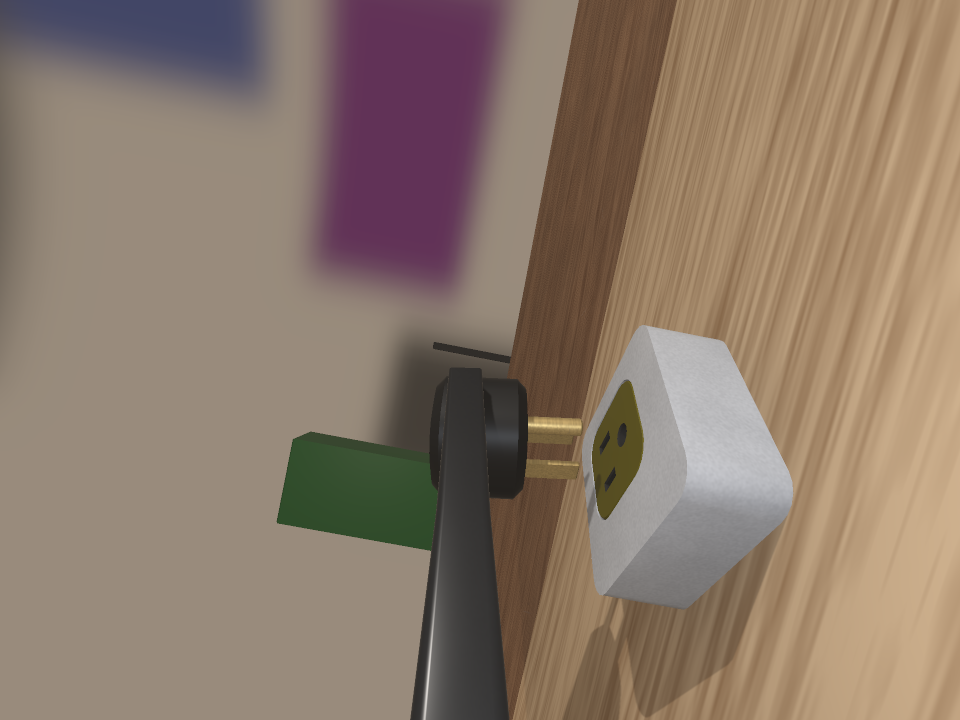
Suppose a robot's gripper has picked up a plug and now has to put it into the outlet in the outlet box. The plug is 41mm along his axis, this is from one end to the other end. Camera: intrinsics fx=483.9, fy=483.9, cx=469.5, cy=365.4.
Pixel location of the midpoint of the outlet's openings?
(613, 449)
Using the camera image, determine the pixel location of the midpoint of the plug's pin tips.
(578, 441)
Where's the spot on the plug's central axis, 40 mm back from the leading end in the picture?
(437, 434)
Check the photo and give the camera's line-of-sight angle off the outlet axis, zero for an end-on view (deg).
70 degrees
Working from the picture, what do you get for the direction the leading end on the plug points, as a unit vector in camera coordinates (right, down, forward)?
[1.00, 0.04, -0.04]
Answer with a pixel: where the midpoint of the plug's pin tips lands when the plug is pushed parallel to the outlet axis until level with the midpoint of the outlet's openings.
(605, 446)
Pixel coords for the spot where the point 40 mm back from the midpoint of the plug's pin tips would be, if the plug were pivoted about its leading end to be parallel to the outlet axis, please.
(439, 415)
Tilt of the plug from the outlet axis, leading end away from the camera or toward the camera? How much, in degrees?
toward, 5 degrees
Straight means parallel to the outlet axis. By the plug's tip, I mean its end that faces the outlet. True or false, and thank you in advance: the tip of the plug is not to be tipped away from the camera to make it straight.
False
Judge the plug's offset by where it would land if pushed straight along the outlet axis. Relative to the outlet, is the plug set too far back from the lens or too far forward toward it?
Too far back from the lens, 7.1 mm.
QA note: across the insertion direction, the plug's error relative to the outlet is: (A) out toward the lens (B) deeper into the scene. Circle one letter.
B
